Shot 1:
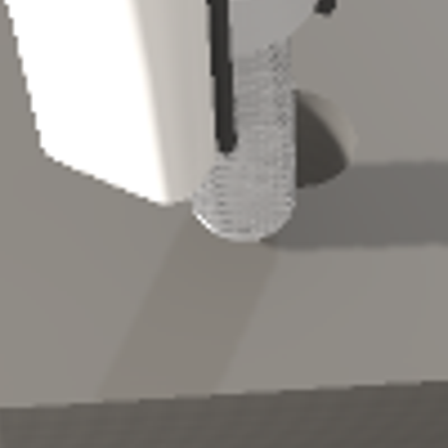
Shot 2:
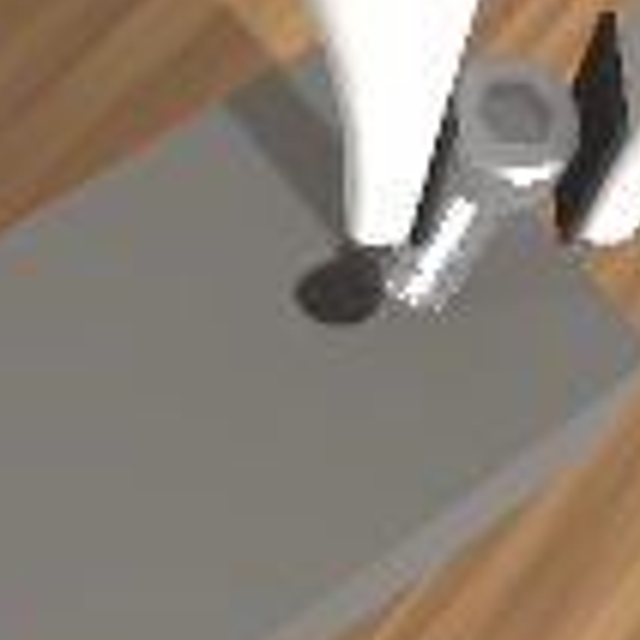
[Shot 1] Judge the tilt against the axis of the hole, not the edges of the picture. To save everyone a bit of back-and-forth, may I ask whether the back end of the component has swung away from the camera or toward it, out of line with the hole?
Toward
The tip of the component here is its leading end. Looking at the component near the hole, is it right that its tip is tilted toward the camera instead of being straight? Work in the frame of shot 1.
No
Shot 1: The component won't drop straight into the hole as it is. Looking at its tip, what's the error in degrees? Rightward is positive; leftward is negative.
+5°
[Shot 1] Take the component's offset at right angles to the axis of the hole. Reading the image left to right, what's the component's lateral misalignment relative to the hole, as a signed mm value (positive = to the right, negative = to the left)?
-3.4 mm
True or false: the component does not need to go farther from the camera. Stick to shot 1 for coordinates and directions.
False
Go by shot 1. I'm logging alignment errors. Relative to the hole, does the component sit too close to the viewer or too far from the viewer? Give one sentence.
It sits too close to the viewer.
